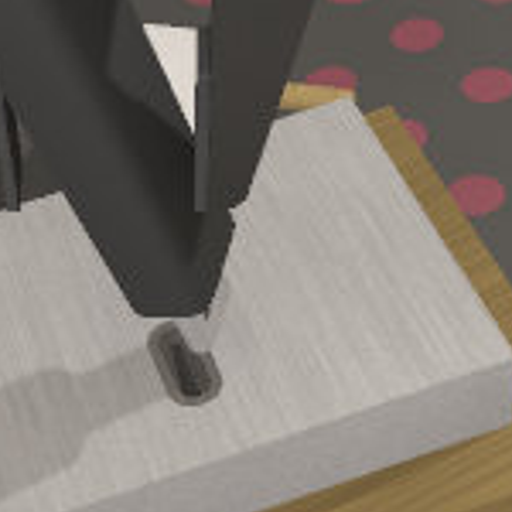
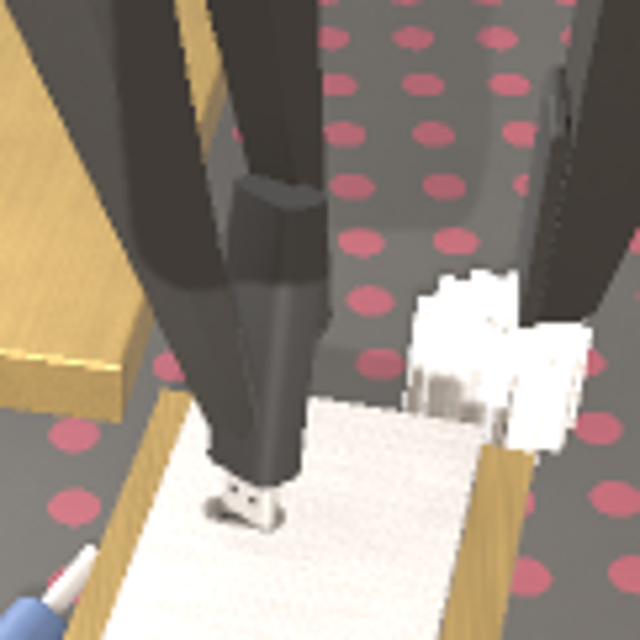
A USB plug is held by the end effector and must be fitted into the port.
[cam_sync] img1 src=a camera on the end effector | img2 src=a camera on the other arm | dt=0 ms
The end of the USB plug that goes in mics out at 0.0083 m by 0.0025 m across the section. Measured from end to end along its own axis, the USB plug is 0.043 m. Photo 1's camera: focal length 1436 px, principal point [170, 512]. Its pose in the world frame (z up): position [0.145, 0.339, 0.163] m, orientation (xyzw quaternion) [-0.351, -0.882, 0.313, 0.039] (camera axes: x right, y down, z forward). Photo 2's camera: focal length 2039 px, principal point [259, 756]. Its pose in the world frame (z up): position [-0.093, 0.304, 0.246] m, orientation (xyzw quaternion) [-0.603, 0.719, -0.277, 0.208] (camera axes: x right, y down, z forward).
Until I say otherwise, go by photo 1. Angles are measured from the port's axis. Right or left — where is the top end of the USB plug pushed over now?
It is pushed over to the left.
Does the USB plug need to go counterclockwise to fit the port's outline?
Yes
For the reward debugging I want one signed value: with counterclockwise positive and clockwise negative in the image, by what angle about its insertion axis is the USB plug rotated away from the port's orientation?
-34°
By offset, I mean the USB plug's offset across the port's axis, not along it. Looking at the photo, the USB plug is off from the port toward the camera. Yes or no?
No
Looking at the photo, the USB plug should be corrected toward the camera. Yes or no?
Yes
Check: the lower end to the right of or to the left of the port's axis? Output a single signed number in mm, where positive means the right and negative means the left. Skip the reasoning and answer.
3.2
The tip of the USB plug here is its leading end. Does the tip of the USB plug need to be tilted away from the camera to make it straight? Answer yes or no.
no
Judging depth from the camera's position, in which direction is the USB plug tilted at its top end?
Toward the camera's position
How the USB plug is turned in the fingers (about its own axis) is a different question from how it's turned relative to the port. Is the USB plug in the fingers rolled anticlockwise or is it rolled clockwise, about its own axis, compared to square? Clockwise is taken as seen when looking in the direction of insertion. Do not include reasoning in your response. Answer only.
clockwise
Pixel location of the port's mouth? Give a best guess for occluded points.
[184, 362]
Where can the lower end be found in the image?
[211, 317]
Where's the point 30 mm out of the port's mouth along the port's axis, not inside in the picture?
[126, 94]
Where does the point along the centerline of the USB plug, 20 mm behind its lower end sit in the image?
[129, 162]
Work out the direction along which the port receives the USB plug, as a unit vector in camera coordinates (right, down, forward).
[0.15, 0.58, 0.80]
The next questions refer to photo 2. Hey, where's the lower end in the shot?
[248, 514]
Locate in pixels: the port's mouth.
[244, 513]
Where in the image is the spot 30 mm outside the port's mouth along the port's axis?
[252, 325]
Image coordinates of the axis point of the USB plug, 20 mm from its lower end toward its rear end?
[262, 372]
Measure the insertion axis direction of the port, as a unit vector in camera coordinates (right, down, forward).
[-0.04, 0.65, 0.76]
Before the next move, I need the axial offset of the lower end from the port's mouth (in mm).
3.2
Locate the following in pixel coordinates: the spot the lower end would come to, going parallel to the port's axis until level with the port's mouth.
[247, 532]
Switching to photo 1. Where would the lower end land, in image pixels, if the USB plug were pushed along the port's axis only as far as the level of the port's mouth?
[216, 341]
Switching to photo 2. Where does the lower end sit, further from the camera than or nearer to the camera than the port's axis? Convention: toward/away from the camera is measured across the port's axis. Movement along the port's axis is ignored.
nearer
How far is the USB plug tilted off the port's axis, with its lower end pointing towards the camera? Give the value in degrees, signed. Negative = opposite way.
12
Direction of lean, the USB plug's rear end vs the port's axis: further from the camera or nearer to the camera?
further
